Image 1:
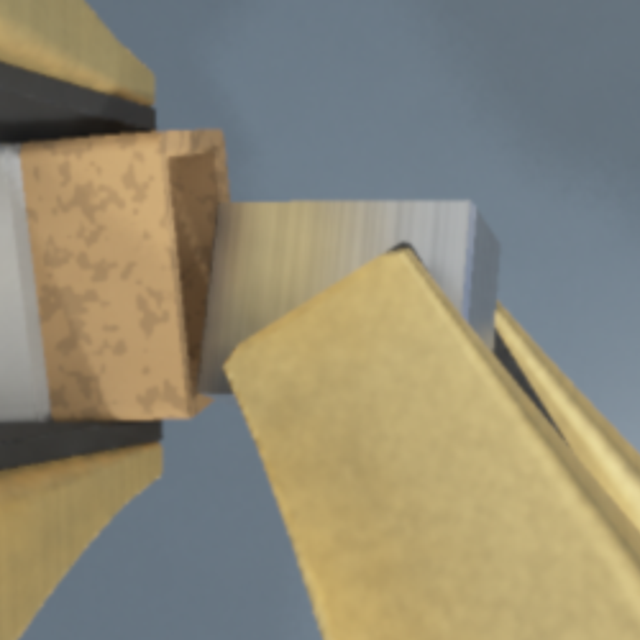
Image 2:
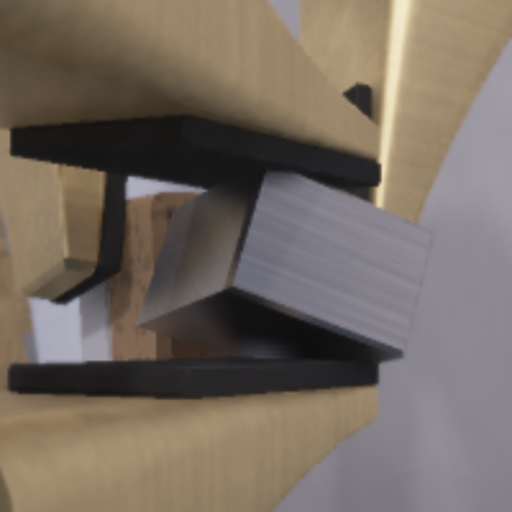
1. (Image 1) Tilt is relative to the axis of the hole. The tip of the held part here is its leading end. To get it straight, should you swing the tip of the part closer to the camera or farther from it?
closer
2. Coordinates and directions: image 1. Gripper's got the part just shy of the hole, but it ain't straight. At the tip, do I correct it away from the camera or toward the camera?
Toward
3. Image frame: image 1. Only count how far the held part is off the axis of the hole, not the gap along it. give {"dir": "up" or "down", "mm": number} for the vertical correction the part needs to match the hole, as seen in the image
{"dir": "up", "mm": 4.5}
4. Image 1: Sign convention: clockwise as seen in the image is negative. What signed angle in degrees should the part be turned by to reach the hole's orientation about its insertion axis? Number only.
22
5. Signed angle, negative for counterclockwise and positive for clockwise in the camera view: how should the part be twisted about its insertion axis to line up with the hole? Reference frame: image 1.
-22°
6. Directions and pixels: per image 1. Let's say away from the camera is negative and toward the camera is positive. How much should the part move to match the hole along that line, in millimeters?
+1.6 mm
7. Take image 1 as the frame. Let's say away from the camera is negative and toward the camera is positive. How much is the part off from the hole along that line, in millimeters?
-1.6 mm
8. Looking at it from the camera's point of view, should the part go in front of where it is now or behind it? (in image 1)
front
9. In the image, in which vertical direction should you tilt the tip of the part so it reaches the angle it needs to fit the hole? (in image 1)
Down
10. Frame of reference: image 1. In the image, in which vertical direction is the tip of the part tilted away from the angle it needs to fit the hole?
Up
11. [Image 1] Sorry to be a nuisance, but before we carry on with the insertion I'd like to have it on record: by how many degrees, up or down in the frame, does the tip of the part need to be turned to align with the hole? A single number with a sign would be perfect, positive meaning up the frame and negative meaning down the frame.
-4°
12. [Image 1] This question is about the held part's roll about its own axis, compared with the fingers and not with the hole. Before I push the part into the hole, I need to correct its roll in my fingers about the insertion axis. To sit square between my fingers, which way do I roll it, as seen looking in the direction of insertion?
Counterclockwise
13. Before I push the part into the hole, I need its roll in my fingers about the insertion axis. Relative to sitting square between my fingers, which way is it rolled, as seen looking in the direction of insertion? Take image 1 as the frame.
Clockwise
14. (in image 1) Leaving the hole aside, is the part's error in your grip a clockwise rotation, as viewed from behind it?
Yes
